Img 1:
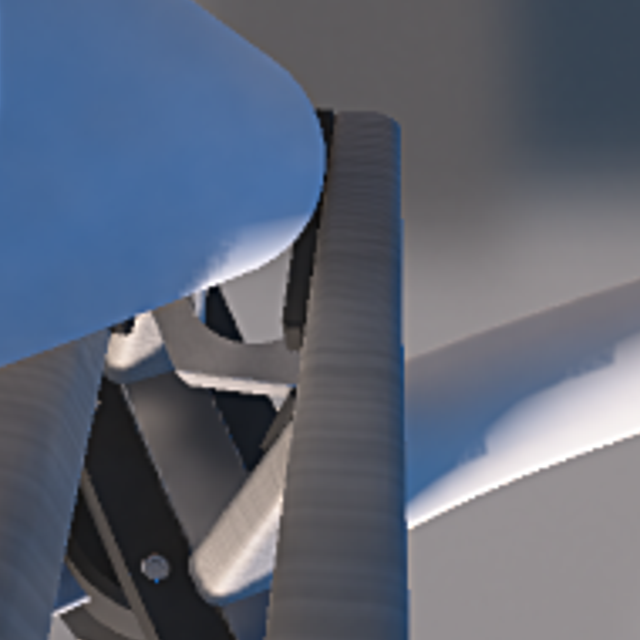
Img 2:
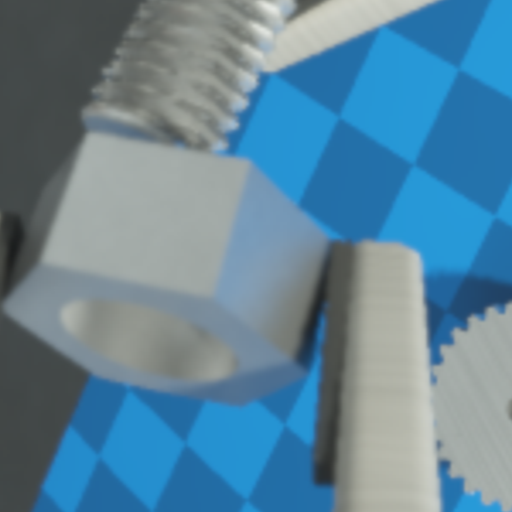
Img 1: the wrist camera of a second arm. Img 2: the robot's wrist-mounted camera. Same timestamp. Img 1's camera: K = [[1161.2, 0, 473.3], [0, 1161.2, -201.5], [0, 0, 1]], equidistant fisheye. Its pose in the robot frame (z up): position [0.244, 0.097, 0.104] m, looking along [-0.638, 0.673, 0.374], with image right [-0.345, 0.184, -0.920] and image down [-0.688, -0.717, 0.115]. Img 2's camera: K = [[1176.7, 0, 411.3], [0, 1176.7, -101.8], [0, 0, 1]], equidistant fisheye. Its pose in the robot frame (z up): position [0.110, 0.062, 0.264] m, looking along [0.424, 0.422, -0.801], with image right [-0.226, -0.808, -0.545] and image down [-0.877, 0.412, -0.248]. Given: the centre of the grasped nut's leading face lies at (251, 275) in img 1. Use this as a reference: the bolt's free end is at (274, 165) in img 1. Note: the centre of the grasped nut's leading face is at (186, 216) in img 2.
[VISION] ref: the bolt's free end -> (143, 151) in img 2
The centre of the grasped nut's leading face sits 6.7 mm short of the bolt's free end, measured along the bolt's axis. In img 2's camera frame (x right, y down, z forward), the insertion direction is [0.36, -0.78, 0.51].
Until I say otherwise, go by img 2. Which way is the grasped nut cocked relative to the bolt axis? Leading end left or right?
left
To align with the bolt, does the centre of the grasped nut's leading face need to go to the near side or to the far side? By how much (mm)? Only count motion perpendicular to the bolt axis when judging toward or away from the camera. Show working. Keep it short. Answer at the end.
Leading end at (186, 216), bolt at (143, 151)
Gap along the axis ≈ 6.7 mm
Pushed straight on, it lands at (215, 156)
Its miss has a component of 28.4 px to the near side
Scale that way ≈ 2.39 px/mm
Offset = 28.4 / 2.39 = 11.9 mm
Answer: far side, 11.9 mm
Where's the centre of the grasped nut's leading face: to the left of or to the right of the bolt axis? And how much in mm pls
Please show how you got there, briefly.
Leading end at (186, 216), bolt at (143, 151)
Gap along the axis ≈ 6.7 mm
Pushed straight on, it lands at (215, 156)
Its miss has a component of 66.3 px right
Scale that way ≈ 9.81 px/mm
Offset = 66.3 / 9.81 = 6.8 mm
Answer: right, 6.8 mm
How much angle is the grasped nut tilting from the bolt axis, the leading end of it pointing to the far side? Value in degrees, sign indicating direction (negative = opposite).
+16
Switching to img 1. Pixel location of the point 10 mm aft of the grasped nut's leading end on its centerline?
(256, 291)
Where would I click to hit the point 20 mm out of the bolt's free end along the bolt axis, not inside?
(297, 168)
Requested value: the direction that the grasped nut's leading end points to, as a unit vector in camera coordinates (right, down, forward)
[0.11, -0.58, -0.81]
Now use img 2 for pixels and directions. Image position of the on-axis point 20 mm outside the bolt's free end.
(60, 317)
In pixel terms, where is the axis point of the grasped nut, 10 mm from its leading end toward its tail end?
(159, 308)
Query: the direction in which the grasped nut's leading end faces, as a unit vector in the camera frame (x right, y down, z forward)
[0.15, -0.70, 0.70]
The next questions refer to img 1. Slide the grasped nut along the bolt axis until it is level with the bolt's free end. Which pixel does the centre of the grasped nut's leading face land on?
(241, 279)
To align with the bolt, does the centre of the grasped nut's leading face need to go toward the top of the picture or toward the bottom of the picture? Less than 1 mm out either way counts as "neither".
up
